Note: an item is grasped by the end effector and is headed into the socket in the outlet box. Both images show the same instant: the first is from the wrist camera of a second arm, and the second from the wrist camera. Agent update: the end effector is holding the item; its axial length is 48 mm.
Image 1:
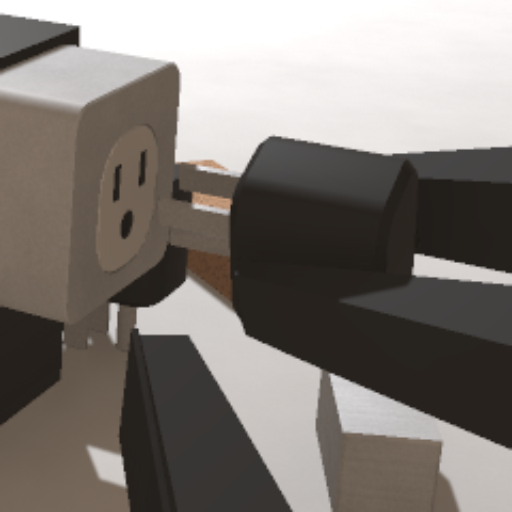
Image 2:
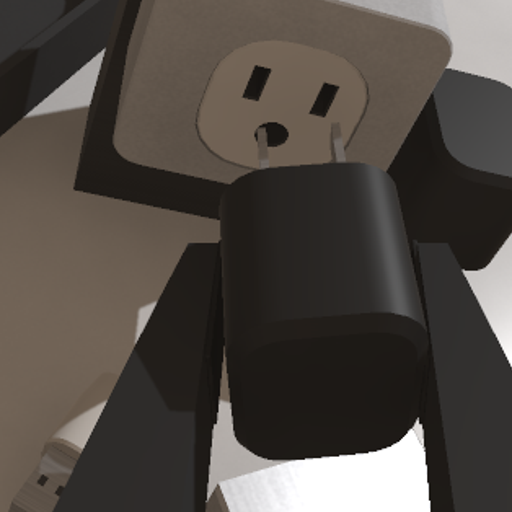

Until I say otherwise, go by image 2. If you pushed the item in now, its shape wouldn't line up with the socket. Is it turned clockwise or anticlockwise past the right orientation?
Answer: It's turned anticlockwise past it.
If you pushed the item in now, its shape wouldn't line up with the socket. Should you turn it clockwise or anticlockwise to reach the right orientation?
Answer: Turn it clockwise.
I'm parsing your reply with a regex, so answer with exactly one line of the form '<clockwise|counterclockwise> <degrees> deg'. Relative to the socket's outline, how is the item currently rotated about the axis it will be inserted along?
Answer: counterclockwise 20 deg
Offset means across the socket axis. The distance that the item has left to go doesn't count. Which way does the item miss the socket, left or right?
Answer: right
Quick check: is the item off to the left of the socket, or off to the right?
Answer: It's off to the right.
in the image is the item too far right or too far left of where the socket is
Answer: too far right
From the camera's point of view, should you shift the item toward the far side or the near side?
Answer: The near side
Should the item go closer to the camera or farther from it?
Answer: Closer
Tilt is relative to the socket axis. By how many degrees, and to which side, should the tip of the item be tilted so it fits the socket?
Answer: 4° to the right
